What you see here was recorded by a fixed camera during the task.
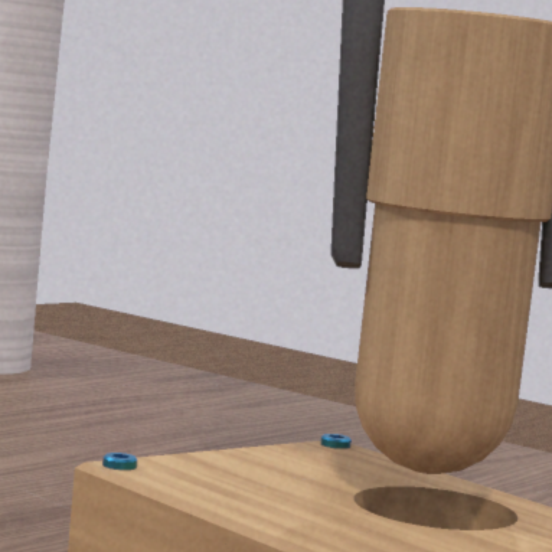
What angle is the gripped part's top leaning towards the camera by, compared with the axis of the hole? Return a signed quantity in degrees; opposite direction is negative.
0
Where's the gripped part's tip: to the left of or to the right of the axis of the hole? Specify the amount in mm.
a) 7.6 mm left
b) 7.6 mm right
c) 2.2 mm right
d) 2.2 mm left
d
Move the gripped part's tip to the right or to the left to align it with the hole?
right
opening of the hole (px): (435, 507)
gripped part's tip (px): (426, 470)
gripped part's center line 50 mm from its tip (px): (461, 177)
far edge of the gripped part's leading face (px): (427, 466)
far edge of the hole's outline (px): (437, 488)
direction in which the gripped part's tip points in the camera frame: [-0.10, 0.98, 0.16]
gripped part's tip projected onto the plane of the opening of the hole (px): (423, 502)
